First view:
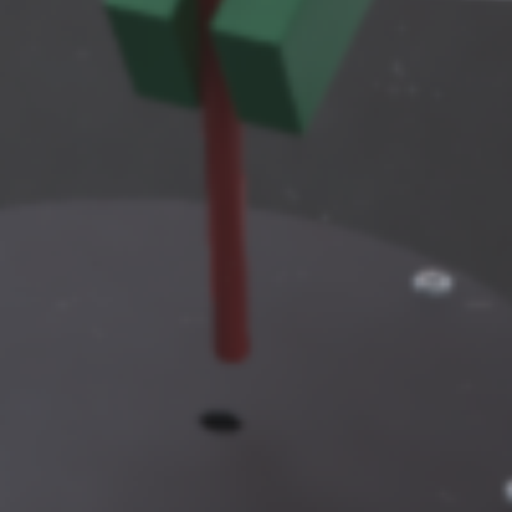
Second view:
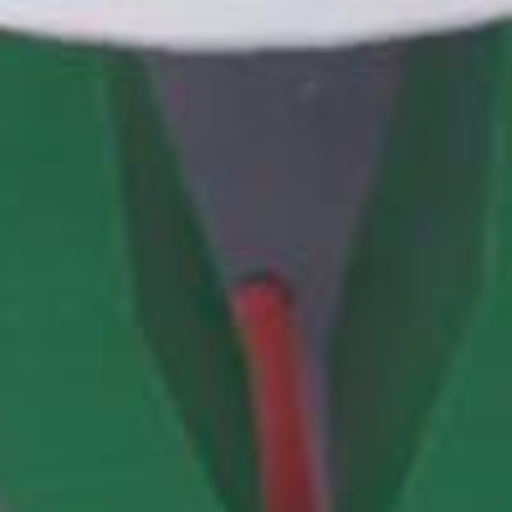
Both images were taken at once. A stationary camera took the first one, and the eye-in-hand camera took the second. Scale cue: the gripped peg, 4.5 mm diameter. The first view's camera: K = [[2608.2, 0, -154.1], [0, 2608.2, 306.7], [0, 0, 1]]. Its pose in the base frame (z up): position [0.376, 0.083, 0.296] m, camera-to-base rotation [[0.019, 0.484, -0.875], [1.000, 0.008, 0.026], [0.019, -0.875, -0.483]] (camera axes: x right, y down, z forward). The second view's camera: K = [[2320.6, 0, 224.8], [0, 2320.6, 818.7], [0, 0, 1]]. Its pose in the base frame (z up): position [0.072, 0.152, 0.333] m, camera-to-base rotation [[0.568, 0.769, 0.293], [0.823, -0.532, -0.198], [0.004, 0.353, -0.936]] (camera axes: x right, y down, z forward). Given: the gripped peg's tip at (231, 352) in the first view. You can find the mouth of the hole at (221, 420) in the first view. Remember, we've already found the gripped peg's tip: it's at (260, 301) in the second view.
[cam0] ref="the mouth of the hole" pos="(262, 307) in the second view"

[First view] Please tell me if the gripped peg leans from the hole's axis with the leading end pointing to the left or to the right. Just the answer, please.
Right
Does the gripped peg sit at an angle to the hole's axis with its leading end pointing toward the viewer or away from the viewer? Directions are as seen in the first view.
Away
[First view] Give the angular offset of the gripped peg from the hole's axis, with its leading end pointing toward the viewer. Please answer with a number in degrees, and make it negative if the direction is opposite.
-20
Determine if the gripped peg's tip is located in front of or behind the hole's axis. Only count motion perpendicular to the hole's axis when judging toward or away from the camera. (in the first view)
Behind
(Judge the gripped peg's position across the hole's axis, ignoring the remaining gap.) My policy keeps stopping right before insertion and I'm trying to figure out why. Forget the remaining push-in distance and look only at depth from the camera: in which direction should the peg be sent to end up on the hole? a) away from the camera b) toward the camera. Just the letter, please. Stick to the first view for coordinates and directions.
b
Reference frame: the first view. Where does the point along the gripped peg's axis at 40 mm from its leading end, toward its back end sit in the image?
(222, 117)
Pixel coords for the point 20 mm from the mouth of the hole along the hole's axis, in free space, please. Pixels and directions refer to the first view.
(236, 279)
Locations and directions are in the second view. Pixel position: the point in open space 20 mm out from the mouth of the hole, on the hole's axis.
(266, 344)
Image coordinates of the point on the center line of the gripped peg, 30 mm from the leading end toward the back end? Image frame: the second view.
(285, 498)
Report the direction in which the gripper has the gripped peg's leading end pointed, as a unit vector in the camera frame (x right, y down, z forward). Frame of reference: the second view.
[-0.05, -0.65, 0.76]
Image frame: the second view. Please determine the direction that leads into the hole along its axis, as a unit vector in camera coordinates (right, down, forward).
[0.00, -0.35, 0.94]
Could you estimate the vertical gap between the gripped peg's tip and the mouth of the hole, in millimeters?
8.9 mm
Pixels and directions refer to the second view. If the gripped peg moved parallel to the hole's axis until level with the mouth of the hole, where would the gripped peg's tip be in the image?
(258, 287)
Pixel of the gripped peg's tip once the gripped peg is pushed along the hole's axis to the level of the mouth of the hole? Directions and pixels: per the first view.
(225, 414)
